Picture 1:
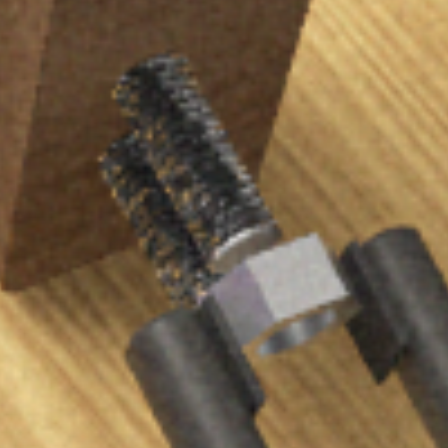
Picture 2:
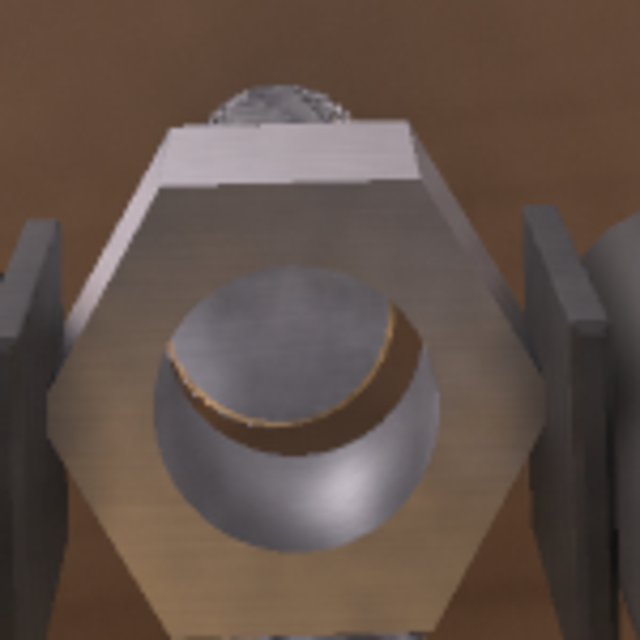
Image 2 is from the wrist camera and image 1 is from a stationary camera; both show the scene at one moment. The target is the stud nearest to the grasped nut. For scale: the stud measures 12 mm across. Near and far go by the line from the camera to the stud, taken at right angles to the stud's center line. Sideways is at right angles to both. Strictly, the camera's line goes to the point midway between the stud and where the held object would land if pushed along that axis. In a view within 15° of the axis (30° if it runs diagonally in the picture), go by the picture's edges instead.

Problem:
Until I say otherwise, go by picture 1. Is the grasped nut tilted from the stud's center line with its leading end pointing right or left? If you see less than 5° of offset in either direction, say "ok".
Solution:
ok

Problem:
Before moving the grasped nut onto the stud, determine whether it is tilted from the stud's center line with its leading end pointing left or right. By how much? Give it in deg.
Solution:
Right, 2°

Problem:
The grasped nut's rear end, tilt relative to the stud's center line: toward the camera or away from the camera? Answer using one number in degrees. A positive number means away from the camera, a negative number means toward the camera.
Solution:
4

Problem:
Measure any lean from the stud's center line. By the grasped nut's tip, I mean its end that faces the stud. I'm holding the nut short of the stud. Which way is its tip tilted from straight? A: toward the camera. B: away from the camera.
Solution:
A

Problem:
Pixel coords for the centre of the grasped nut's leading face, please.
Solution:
(263, 271)

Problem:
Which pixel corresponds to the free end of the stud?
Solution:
(246, 251)

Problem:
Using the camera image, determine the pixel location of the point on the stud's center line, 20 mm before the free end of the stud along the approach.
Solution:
(311, 370)

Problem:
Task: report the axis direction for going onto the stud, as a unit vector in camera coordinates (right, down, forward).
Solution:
[-0.39, -0.83, 0.40]

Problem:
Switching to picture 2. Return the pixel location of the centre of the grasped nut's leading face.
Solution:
(294, 326)

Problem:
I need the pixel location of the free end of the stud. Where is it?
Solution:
(277, 307)

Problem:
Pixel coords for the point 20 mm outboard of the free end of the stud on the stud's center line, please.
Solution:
(275, 438)

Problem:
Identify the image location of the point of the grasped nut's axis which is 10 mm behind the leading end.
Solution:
(296, 407)

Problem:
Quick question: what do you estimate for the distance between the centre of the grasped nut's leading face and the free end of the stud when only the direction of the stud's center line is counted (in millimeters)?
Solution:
3.7 mm

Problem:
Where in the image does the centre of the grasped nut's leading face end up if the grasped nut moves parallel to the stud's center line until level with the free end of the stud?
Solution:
(294, 306)

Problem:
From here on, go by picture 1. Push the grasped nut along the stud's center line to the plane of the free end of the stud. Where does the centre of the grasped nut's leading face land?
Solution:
(251, 249)

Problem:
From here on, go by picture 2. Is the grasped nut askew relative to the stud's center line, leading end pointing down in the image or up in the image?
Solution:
Up

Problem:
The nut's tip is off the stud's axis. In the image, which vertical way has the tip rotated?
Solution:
Up

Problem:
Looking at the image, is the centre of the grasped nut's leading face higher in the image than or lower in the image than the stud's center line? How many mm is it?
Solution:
Higher, 0.1 mm
